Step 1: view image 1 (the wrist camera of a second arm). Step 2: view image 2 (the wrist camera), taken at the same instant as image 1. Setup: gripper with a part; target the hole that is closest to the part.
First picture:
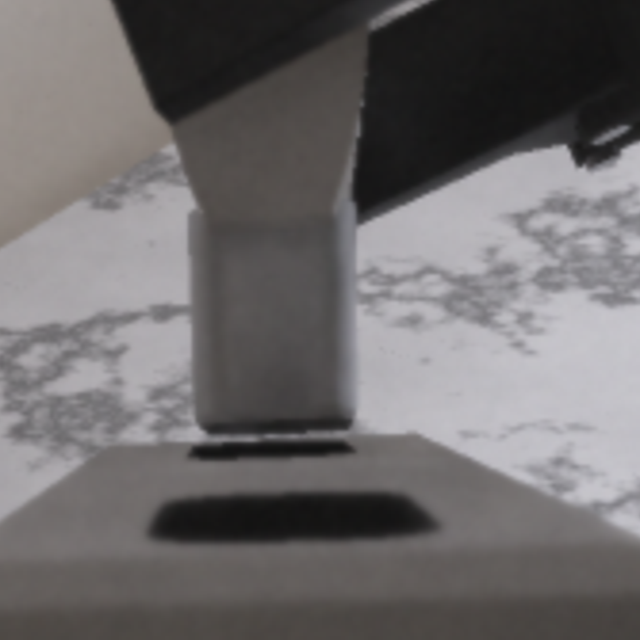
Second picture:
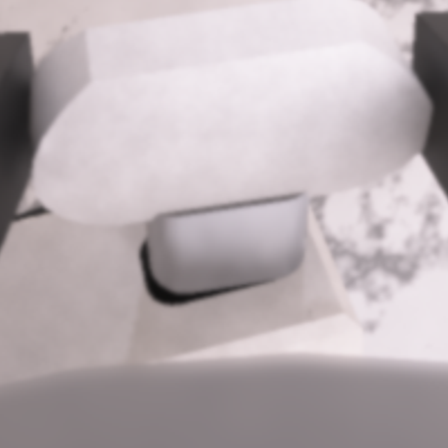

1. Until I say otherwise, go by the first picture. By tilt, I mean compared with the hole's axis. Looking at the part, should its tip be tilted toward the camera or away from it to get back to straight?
away

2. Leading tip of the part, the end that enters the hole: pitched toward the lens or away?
Toward the lens

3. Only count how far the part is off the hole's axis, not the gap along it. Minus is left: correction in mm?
-0.9 mm

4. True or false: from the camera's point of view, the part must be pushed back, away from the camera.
False

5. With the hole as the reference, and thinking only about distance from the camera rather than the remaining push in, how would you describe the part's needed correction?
Closer to the camera
